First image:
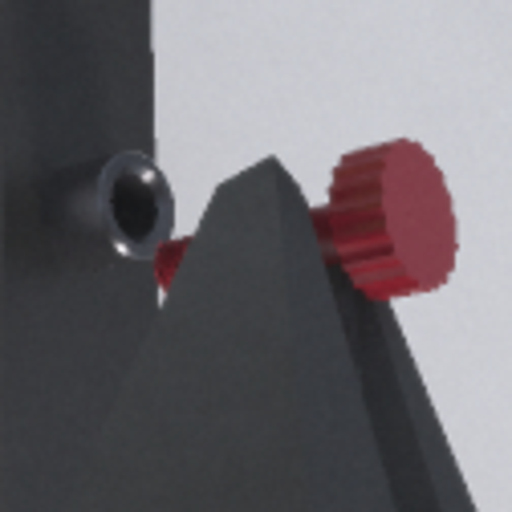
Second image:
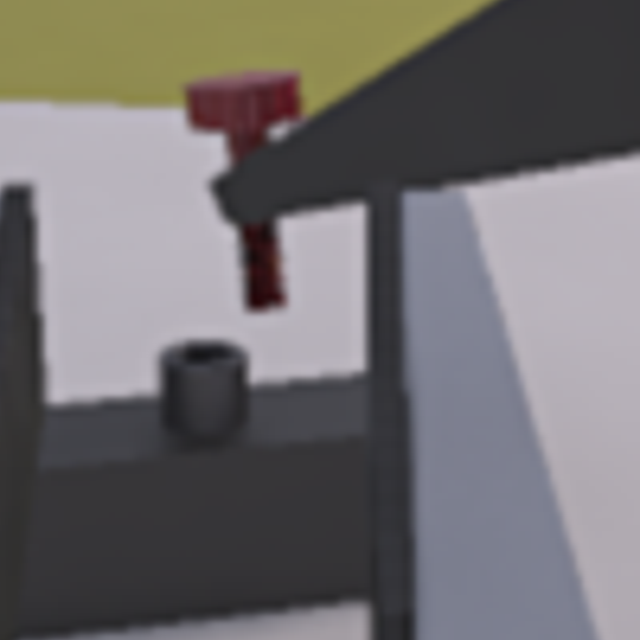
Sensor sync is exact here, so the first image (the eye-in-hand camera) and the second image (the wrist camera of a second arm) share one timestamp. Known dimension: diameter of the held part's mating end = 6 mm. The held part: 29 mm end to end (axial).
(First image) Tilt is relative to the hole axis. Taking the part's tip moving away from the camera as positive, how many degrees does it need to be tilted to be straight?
8°
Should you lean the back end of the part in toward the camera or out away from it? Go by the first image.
toward
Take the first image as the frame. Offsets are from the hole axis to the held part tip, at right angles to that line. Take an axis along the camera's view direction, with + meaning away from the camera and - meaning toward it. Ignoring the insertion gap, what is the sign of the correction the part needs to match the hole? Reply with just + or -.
+
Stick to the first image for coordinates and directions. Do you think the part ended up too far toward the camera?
Yes
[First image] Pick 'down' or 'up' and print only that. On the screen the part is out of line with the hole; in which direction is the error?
down
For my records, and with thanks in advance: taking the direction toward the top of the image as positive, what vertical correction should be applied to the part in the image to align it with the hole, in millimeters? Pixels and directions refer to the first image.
+7 mm
